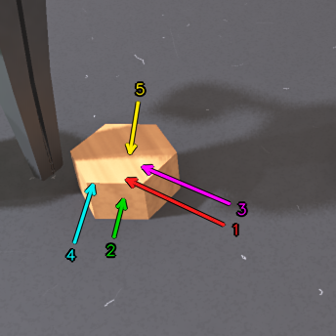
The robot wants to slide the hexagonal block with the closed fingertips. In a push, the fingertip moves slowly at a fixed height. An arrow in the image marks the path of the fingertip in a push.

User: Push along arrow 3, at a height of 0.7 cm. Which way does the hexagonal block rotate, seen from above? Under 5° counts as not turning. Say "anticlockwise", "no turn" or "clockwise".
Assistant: anticlockwise
